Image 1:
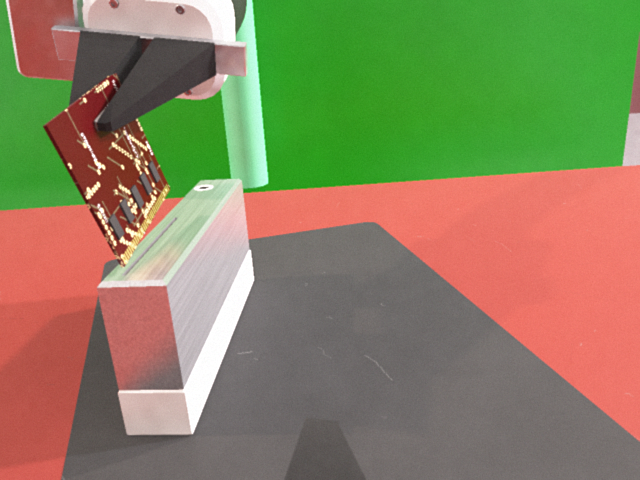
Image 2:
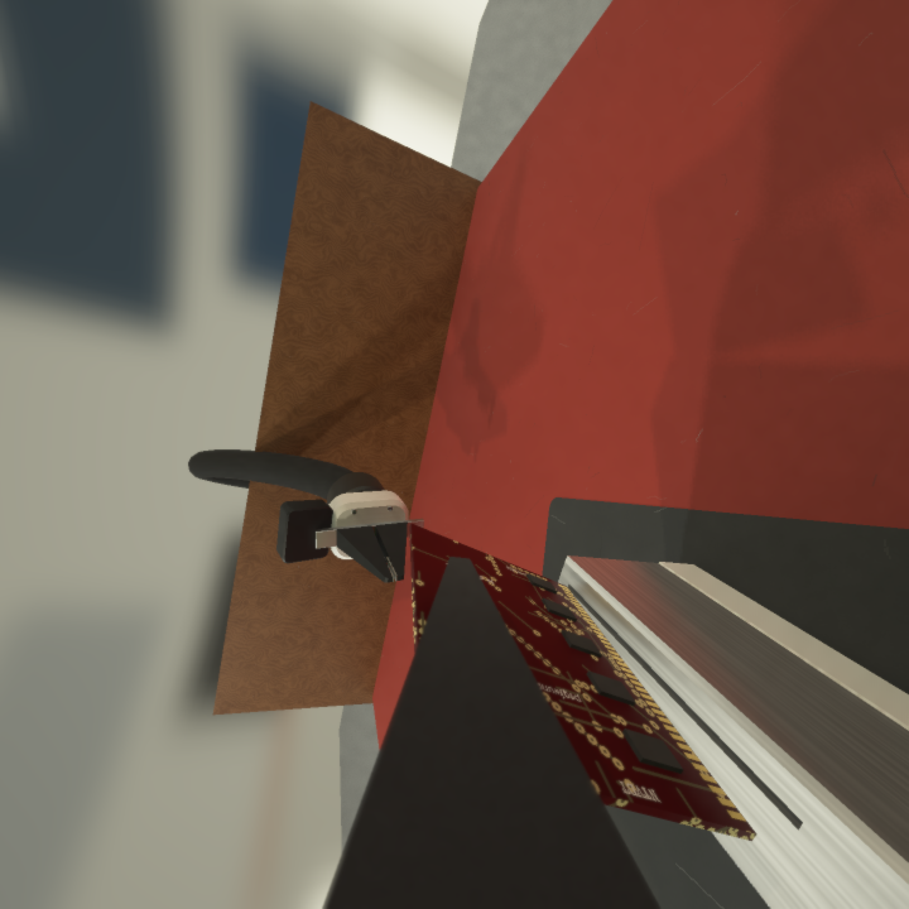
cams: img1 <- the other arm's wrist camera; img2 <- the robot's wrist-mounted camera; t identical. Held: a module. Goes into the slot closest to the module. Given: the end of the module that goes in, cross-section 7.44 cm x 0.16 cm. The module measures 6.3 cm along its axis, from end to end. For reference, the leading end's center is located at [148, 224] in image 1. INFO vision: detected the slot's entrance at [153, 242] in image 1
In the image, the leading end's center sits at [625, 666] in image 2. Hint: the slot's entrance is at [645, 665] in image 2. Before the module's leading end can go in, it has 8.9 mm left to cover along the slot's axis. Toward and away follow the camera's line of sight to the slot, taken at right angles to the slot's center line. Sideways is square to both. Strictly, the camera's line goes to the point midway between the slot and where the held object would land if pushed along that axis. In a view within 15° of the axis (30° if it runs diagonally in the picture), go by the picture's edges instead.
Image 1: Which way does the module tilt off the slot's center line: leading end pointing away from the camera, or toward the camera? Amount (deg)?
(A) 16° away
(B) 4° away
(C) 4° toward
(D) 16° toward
B
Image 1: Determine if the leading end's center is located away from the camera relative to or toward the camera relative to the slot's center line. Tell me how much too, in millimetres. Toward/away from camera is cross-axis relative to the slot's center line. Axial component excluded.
away, 1.4 mm
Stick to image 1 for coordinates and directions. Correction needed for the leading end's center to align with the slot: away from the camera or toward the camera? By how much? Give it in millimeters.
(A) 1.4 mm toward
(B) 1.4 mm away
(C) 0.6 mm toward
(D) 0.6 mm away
A
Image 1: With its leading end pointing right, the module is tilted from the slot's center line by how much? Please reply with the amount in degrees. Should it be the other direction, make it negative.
15
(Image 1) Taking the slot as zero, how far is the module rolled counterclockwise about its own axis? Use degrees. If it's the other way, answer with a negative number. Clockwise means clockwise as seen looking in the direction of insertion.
0
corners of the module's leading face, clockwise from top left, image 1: [167, 191], [169, 190], [126, 265], [122, 266]
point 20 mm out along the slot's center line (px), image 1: [146, 201]
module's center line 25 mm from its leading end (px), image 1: [125, 176]
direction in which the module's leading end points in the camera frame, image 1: [0.29, 0.83, 0.48]
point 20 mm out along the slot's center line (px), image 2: [588, 668]
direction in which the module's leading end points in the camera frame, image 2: [0.89, 0.41, 0.22]
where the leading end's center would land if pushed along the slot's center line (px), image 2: [649, 665]
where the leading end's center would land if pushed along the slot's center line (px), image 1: [152, 241]
